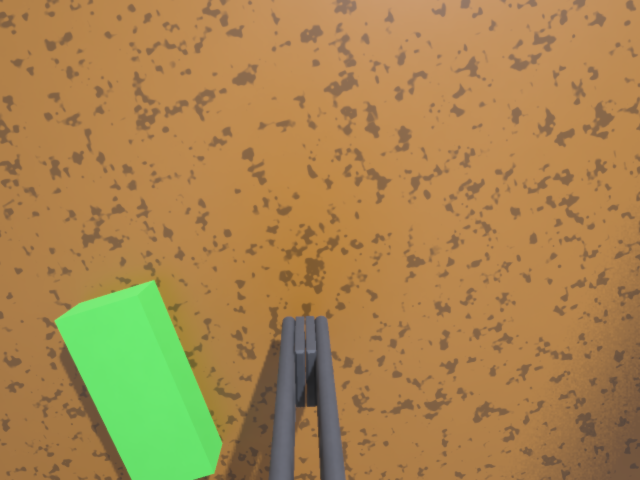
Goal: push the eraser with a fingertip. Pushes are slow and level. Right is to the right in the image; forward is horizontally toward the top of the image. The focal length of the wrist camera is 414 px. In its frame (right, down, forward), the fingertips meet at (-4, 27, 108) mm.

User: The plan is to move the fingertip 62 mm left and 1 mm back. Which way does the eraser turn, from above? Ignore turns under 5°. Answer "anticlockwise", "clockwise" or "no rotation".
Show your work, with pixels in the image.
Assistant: The push goes from (305, 341) to (64, 350).
In the image, it goes mostly left.
The center of mass is at (146, 388).
The push's line passes above the center of mass.
Pushing left, above the center of mass, turns it counterclockwise.
Answer: anticlockwise
